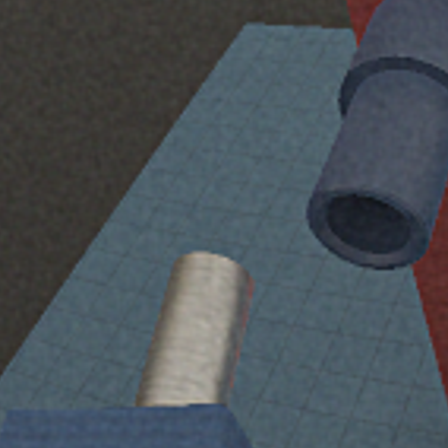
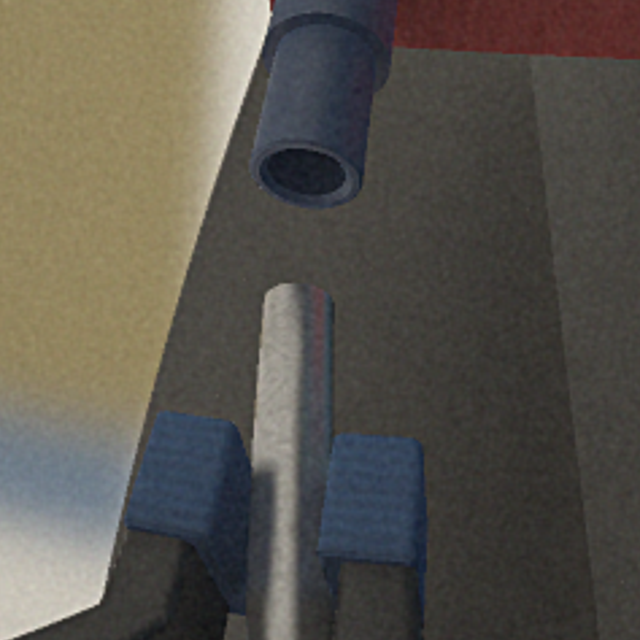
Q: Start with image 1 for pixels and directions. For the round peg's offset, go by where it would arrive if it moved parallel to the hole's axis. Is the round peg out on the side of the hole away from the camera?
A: Yes

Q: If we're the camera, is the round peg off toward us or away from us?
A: away from us

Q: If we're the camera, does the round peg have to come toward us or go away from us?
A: toward us

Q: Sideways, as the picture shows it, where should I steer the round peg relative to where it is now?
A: Further right

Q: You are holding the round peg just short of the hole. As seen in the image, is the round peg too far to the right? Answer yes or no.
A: No

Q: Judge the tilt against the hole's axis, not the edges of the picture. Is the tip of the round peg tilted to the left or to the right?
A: The tip is tilted to the left.

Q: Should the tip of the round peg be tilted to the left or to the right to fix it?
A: The tip should be tilted to the right.
